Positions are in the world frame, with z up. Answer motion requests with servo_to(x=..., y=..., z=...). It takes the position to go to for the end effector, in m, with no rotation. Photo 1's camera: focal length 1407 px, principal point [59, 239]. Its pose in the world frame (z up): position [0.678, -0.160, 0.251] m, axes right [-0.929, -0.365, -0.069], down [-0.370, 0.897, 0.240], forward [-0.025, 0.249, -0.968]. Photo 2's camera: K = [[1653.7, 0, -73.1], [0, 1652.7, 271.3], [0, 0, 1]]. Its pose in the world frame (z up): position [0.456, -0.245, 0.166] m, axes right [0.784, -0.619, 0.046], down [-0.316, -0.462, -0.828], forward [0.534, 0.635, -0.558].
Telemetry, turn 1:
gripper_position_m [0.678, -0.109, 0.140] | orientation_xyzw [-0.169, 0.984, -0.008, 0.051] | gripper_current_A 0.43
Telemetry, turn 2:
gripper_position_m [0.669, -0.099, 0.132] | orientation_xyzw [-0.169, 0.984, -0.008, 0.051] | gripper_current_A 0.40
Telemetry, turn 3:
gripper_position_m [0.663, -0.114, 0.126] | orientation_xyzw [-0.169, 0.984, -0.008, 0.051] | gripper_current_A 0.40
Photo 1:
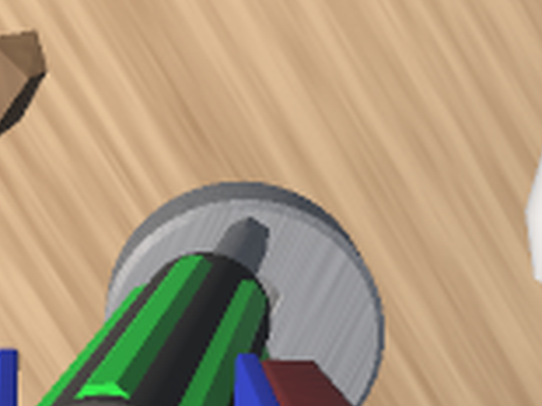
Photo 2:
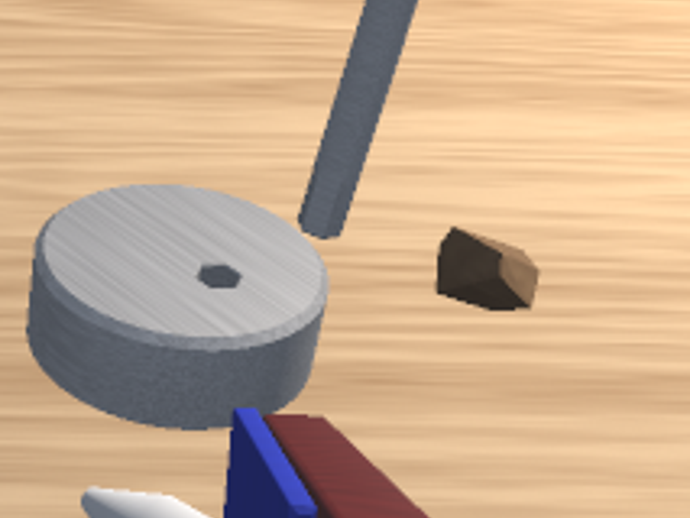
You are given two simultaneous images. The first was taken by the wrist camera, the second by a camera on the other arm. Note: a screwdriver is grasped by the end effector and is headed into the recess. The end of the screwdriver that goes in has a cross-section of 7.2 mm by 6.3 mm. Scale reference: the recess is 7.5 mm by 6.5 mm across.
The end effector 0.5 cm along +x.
servo_to(x=0.668, y=-0.114, z=0.126)

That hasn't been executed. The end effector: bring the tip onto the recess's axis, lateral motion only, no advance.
servo_to(x=0.655, y=-0.102, z=0.126)
